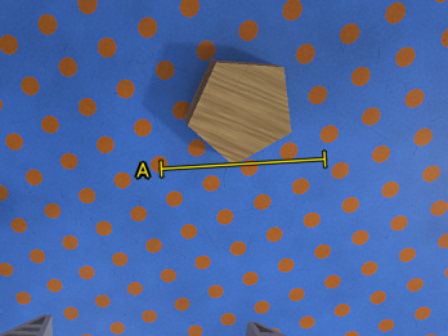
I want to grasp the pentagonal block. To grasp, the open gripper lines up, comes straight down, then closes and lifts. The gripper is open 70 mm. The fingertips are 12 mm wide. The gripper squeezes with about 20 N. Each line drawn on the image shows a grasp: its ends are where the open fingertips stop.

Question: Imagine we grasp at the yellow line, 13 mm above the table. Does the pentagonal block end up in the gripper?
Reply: No
